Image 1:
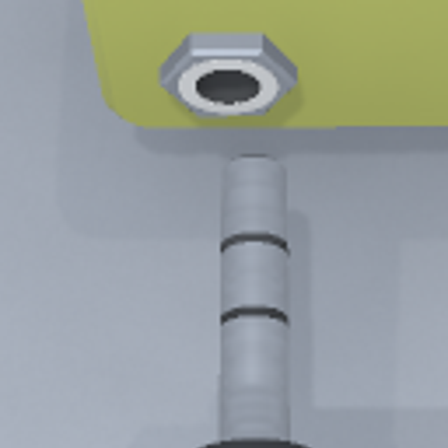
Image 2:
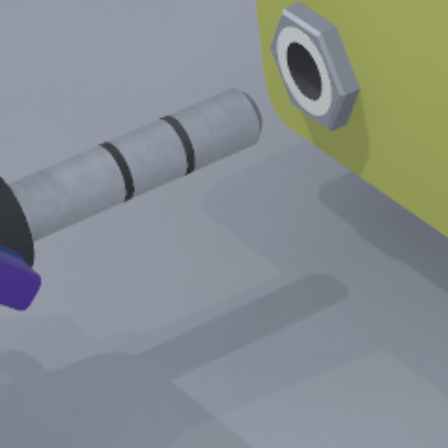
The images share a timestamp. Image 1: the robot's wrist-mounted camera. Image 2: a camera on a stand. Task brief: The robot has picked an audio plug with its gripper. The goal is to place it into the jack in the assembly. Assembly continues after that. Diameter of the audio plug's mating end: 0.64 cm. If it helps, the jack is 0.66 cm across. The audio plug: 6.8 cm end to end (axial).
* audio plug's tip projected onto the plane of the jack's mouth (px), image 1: (253, 88)
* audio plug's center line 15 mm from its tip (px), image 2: (129, 165)
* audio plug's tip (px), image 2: (250, 113)
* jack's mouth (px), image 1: (228, 86)
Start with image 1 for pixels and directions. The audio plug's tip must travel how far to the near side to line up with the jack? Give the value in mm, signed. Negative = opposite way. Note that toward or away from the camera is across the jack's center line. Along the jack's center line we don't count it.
+0.3
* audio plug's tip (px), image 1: (254, 164)
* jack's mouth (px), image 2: (304, 71)
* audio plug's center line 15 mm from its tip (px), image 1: (254, 305)
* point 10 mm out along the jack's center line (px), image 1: (227, 174)
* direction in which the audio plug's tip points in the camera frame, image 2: [0.80, -0.41, 0.44]
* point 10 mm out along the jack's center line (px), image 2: (225, 105)
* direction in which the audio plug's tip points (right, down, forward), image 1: [-0.01, -0.91, 0.42]
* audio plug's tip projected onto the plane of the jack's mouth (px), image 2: (318, 83)
